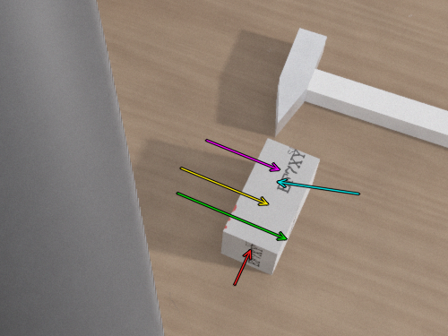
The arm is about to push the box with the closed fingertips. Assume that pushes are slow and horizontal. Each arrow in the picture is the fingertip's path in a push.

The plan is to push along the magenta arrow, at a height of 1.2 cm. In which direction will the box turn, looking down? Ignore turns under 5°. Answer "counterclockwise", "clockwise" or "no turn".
clockwise
